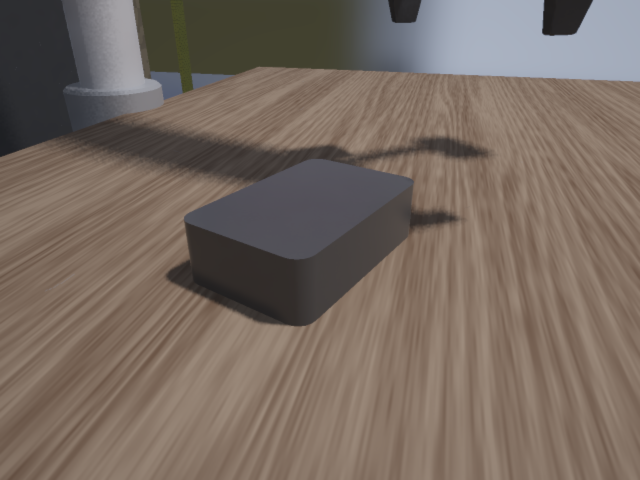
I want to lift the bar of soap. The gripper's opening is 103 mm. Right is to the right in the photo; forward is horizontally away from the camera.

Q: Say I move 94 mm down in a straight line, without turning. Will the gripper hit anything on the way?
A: Yes
